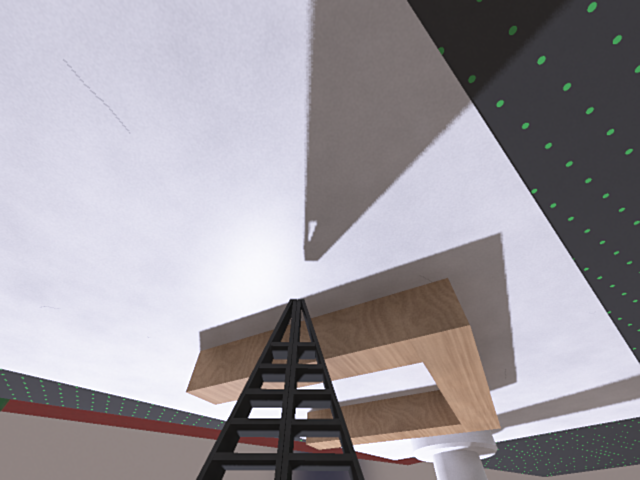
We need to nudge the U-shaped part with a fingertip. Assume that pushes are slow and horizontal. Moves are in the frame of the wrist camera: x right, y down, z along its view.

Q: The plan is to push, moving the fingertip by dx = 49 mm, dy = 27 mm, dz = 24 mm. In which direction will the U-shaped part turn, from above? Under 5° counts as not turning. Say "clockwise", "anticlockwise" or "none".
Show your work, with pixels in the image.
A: The push goes from [297, 304] to [393, 344].
In the image, it goes mostly right.
The center of mass is at [385, 388].
The push's line passes above the center of mass.
Pushing right, above the center of mass, turns it clockwise.
Answer: clockwise

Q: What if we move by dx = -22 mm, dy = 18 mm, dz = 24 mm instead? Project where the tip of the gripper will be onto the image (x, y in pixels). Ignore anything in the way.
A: [260, 326]

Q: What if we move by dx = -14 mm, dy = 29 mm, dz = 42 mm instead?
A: [280, 335]
